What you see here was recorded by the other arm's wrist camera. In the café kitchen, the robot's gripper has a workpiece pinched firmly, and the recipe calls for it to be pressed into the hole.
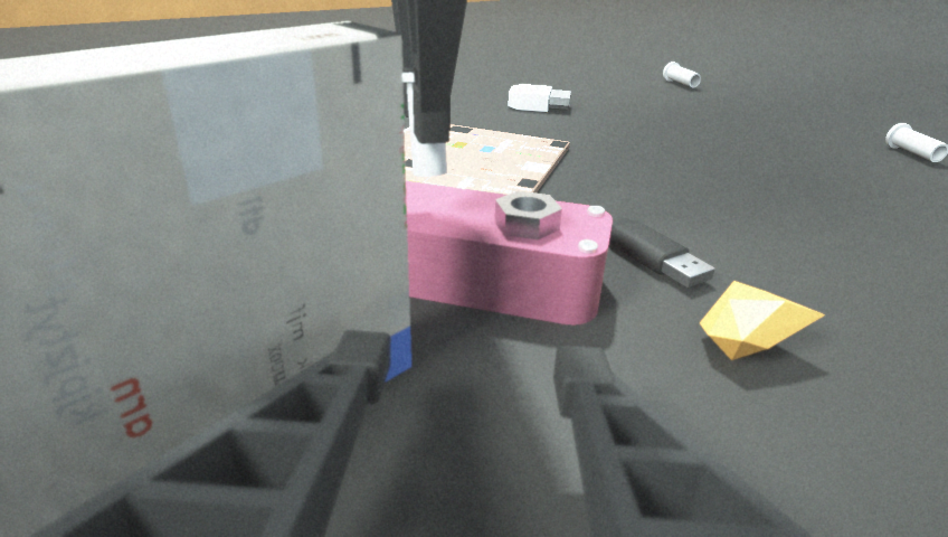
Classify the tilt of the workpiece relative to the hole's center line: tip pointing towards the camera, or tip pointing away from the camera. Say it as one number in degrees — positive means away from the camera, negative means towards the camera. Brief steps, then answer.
Tip at (430, 173)
10 mm back along its center line: (428, 139)
If it were straight, that would be at (430, 140)
The difference has a component of 2.2 px away from the camera
At about 1.18 px/mm, that's 2.2 / 1.18 = 1.9 mm
Its rear end leans asin(1.9 / 10) = 11° that way, so its tip points towards the camera
Answer: -11
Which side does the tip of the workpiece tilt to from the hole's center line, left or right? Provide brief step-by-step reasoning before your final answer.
Tip at (430, 173)
10 mm back along its center line: (428, 139)
If it were straight, that would be at (430, 140)
The difference has a component of 2.4 px left
At about 3.46 px/mm, that's 2.4 / 3.46 = 0.7 mm
Its rear end leans asin(0.7 / 10) = 4° that way, so its tip points right
Answer: right
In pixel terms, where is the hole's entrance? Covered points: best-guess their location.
(528, 204)
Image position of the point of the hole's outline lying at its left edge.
(510, 203)
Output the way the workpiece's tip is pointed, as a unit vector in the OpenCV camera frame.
[0.04, 0.94, 0.34]
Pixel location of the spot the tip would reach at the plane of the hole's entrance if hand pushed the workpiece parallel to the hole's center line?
(430, 200)
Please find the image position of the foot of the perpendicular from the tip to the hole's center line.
(530, 177)
